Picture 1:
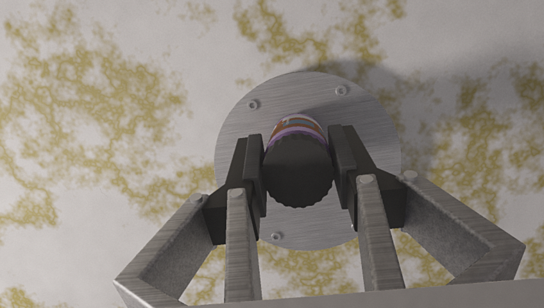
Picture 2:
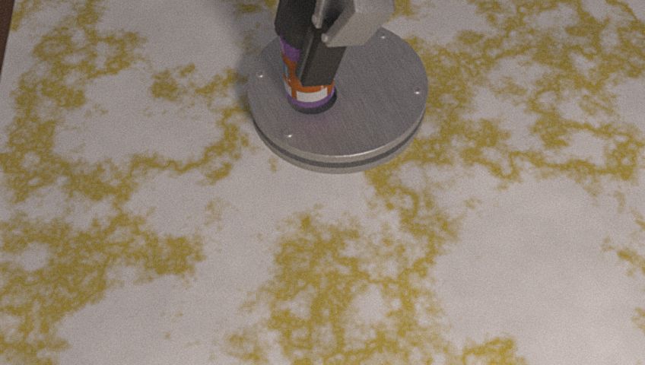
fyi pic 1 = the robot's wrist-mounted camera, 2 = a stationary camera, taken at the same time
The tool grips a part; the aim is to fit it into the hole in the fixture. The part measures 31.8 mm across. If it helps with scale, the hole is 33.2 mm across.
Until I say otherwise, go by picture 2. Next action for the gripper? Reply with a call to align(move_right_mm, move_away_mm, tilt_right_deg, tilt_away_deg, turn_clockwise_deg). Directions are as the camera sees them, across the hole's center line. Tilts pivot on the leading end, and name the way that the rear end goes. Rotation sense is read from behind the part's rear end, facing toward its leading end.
align(1.4, 0.4, 0, 1, 0)
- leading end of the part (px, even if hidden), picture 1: (297, 139)
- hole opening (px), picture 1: (297, 139)
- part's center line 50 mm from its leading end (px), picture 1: (297, 162)
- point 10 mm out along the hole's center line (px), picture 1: (298, 143)
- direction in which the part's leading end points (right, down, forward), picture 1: [0.08, -0.26, 0.96]
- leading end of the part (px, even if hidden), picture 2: (309, 90)
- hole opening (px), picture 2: (312, 94)
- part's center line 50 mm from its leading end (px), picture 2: (307, 37)
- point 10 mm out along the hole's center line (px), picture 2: (311, 84)
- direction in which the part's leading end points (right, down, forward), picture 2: [0.01, 0.53, 0.85]
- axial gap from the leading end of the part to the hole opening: 4.9 mm
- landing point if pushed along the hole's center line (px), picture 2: (309, 95)
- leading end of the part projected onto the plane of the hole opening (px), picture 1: (297, 137)
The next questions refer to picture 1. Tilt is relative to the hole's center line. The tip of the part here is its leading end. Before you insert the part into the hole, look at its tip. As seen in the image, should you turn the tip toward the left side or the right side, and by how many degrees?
The left side, 2 degrees
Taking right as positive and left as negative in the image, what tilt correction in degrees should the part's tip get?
-2°
